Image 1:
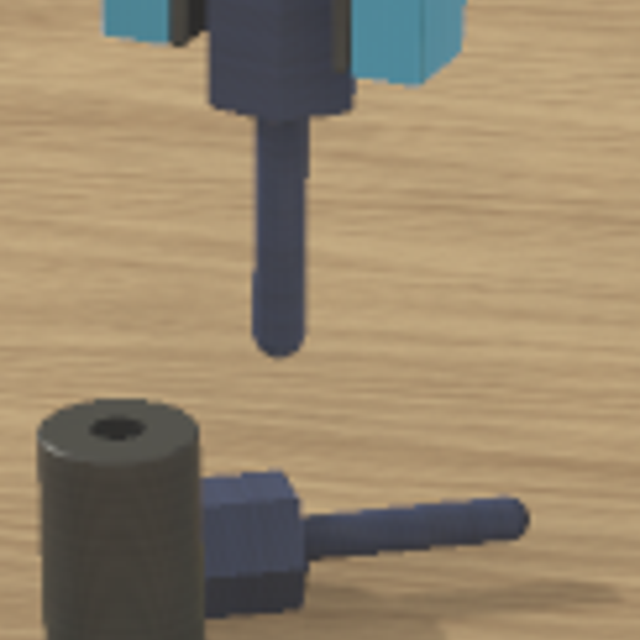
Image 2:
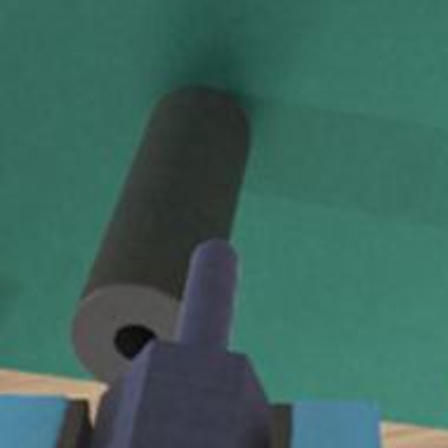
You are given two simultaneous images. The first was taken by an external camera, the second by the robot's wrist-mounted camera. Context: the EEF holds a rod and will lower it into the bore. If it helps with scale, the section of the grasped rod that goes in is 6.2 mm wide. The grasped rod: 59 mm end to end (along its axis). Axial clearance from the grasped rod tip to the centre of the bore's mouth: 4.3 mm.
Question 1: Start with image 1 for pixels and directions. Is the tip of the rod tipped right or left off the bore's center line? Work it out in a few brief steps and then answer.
Tip at (278, 356)
30 mm back along its center line: (282, 118)
If it were straight, that would be at (273, 117)
The difference has a component of 8.9 px right
At about 8.67 px/mm, that's 8.9 / 8.67 = 1.0 mm
Its rear end leans asin(1.0 / 30) = 2° that way, so its tip points left
So: left
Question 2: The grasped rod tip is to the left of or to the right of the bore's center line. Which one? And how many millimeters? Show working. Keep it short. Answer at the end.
Tip at (278, 356), bore at (117, 428)
Gap along the axis ≈ 4.3 mm
Pushed straight in, it lands at (279, 390)
Its miss has a component of 162.6 px right
Scale that way ≈ 8.58 px/mm
Offset = 162.6 / 8.58 = 19.0 mm
So: 19.0 mm right
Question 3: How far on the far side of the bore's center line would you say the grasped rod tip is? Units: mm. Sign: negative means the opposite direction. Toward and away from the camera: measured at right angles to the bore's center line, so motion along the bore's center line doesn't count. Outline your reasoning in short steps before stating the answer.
Image 1: tip at (278, 356), bore at (117, 428)
Image 2: tip at (217, 252), bore at (136, 343)
Let g be the gap along the axis, d the offset away from image 1's camera, and s the offset to the right in image 1
s ≈ 19.0 mm
In image 1 it looks 8.1 mm out along the axis: 0.92 g + 0.39 d - 0.01 s = 8.1
In image 2 it looks -14.2 mm out along the axis: 0.59 g - 0.59 d - 0.55 s = -14.2
Solving: g = 4.4 mm, d = 10.8 mm
So: 10.8
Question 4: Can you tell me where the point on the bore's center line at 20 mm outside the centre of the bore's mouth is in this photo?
(112, 269)
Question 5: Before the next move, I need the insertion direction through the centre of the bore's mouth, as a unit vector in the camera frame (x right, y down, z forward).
[0.06, 0.95, 0.30]
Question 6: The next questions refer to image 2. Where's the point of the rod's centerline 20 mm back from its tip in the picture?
(203, 340)
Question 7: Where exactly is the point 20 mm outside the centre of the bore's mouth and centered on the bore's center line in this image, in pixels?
(109, 432)
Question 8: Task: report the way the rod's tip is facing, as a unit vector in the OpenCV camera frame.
[0.01, -0.63, 0.77]
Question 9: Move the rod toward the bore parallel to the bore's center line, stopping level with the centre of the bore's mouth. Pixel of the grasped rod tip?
(221, 235)
